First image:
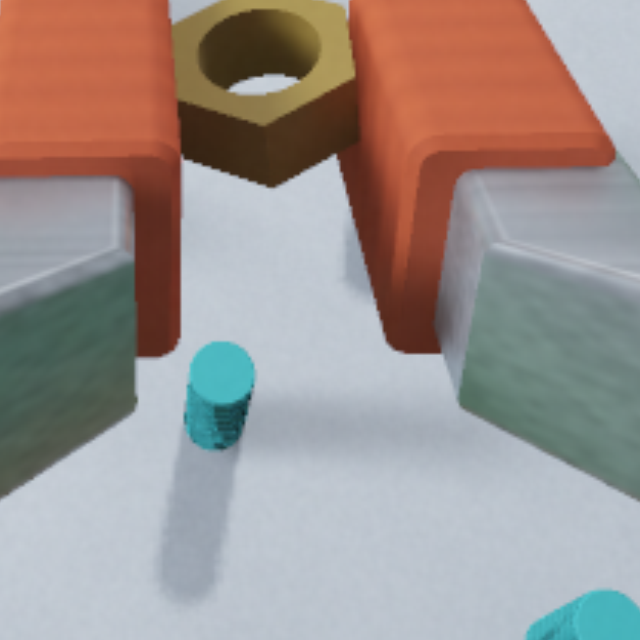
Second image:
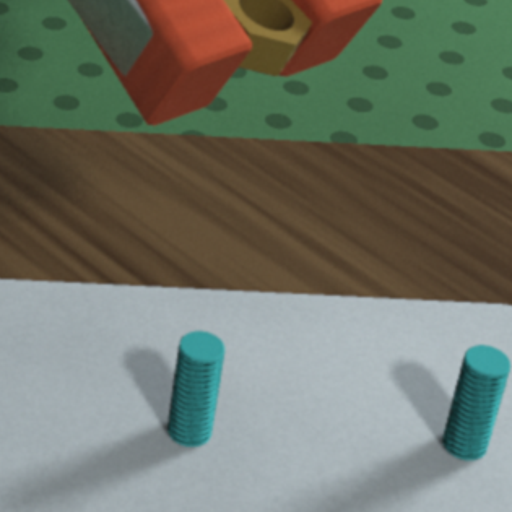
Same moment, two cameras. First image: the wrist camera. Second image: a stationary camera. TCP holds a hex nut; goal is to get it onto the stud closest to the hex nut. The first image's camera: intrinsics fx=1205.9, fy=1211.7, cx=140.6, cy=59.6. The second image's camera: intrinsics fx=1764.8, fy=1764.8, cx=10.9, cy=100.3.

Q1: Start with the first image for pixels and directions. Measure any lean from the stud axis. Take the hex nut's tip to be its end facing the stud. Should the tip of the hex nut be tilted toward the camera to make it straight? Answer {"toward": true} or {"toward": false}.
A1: {"toward": false}

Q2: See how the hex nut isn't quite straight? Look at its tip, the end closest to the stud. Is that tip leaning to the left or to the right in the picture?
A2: Right

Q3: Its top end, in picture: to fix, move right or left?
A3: right
